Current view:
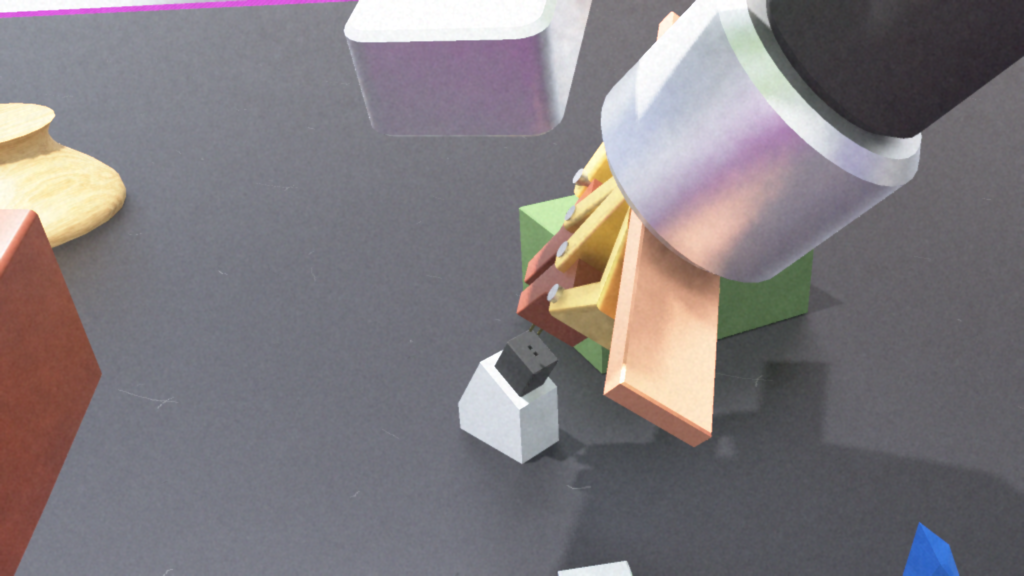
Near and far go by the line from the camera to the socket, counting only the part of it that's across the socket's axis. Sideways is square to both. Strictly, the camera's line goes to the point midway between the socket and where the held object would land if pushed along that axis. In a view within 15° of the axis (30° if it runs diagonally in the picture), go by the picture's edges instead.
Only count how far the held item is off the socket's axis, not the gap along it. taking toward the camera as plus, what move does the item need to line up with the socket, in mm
-2 mm
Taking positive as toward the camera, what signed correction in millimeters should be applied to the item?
-2 mm
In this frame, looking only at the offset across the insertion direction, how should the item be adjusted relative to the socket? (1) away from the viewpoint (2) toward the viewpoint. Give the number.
1
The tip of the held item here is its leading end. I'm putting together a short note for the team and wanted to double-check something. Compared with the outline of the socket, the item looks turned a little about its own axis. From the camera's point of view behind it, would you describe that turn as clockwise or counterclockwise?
Counterclockwise
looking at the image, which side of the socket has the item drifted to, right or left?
left
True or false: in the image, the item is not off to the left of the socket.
False
